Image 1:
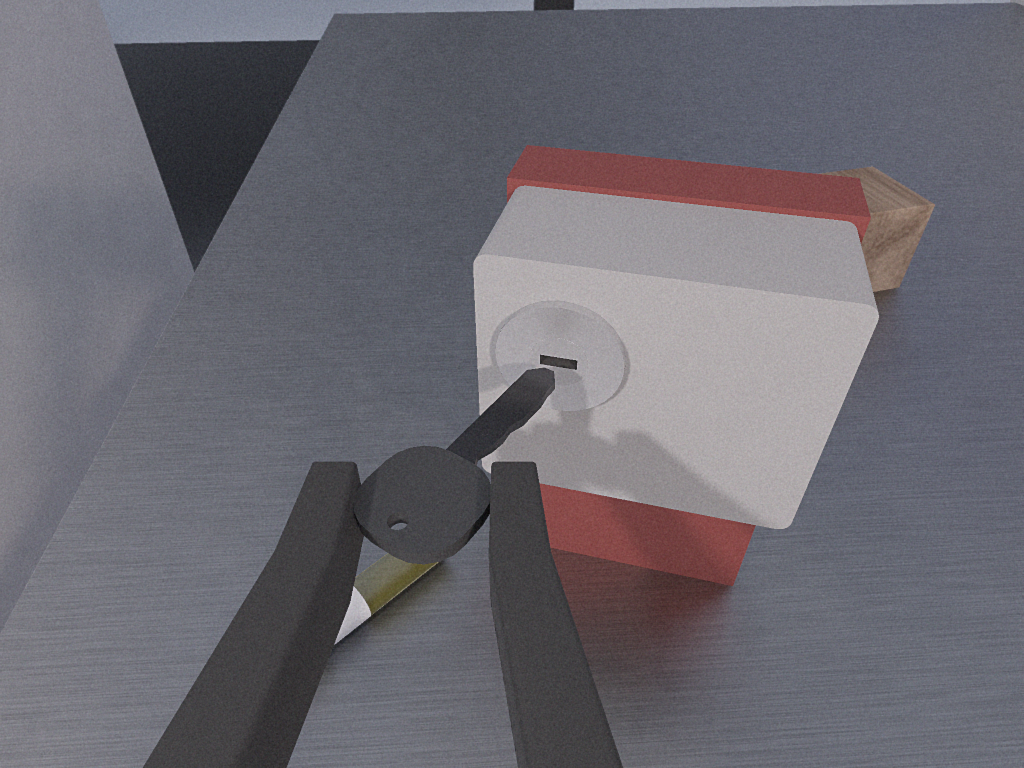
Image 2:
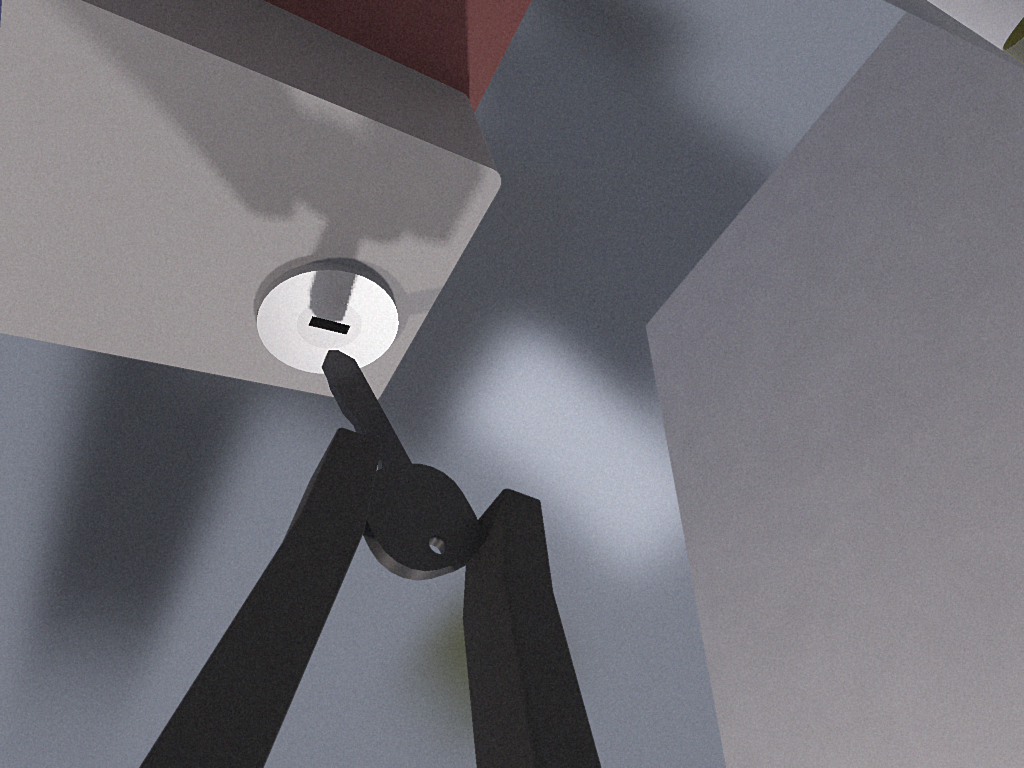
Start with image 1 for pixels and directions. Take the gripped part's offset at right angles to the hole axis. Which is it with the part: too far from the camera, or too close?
Too close to the camera, 1.9 mm.
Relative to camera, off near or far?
Near
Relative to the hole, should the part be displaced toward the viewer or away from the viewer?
Away from the viewer
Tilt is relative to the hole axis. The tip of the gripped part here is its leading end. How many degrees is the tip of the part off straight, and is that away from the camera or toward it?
4.8°, toward the camera
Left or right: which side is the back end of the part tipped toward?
Left
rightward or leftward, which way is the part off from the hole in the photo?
leftward
